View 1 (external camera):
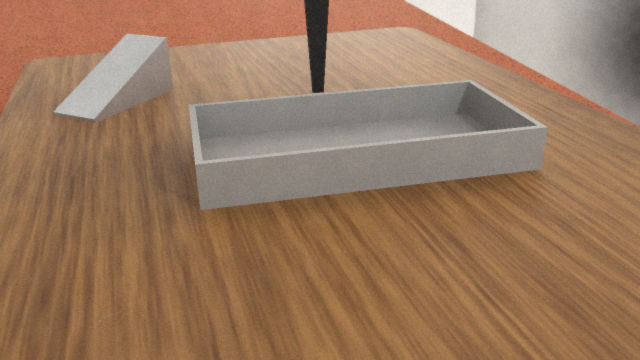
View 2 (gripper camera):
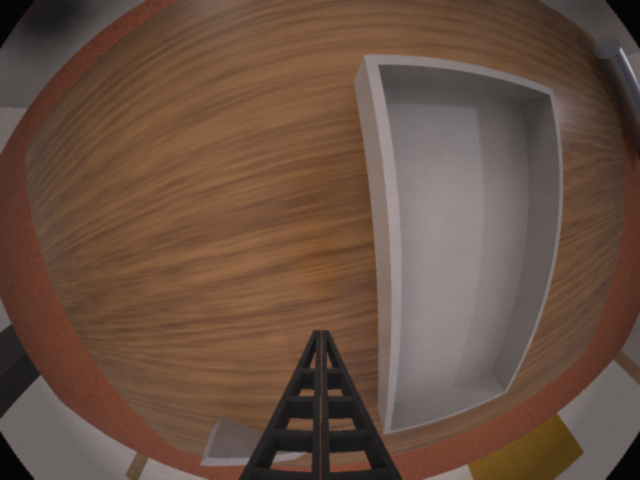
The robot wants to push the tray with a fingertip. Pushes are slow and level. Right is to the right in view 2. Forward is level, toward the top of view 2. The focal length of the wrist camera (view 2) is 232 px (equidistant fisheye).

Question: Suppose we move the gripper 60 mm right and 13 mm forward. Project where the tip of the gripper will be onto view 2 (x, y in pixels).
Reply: (453, 305)

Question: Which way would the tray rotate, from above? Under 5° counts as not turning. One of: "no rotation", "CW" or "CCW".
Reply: no rotation

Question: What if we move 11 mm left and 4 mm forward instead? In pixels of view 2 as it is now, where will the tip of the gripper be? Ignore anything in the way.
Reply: (296, 330)

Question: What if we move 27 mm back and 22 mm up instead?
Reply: (320, 411)

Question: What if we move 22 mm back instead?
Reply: (321, 369)
